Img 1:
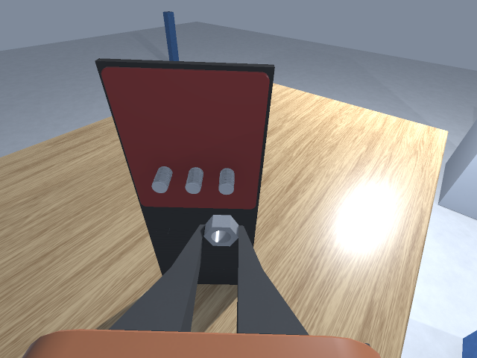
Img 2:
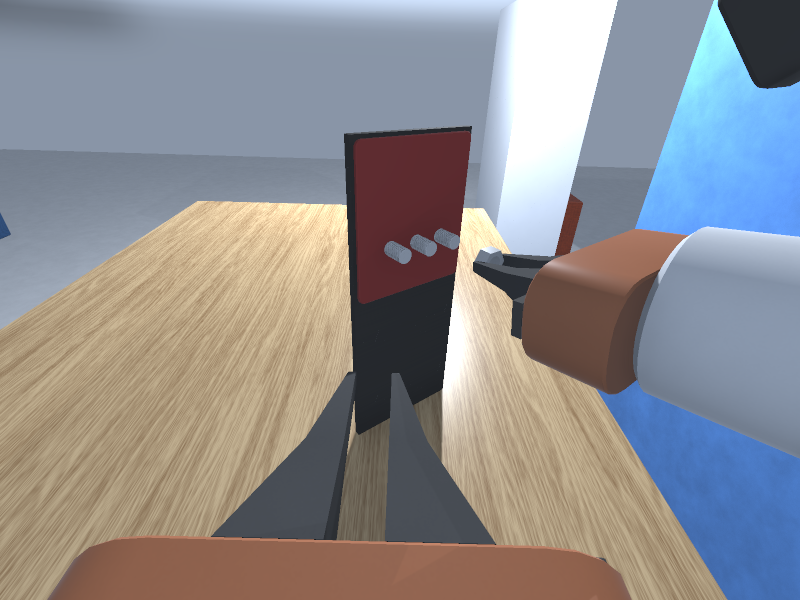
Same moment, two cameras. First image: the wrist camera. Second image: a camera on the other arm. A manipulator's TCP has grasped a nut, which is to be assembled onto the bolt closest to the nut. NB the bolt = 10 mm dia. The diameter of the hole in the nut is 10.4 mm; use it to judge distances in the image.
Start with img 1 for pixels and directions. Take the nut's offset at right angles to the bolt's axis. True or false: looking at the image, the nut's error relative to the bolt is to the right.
False
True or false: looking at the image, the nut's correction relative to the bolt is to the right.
True
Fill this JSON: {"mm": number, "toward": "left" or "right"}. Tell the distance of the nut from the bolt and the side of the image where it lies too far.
{"mm": 1, "toward": "left"}
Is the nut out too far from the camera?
Yes
